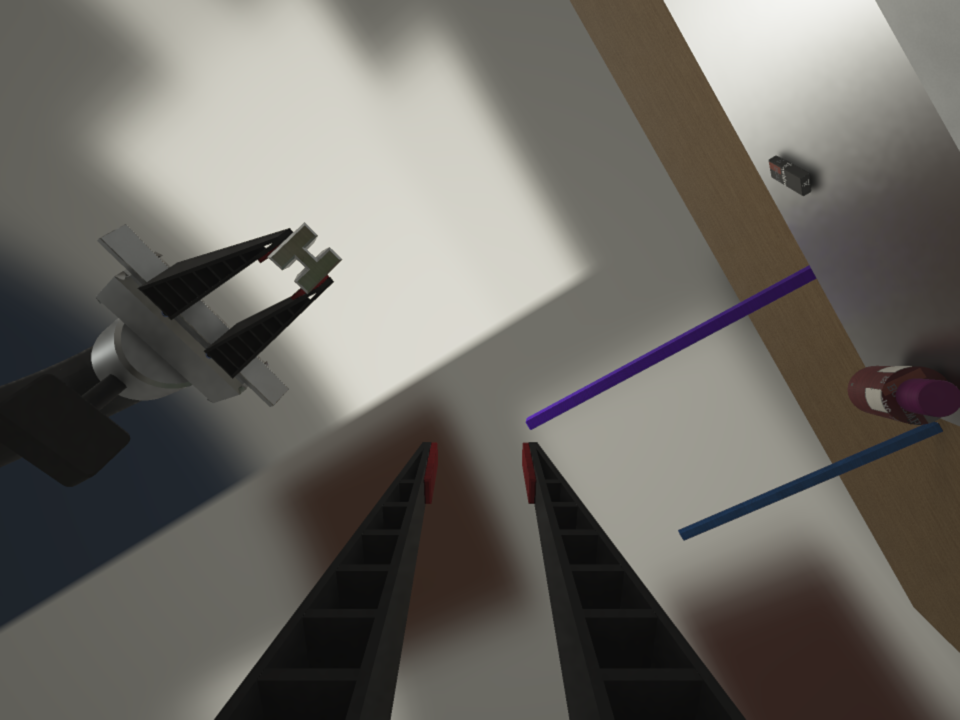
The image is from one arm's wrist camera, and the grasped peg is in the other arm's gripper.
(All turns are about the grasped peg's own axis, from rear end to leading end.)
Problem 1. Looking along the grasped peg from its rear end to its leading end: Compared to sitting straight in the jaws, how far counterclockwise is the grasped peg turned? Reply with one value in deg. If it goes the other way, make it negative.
-7
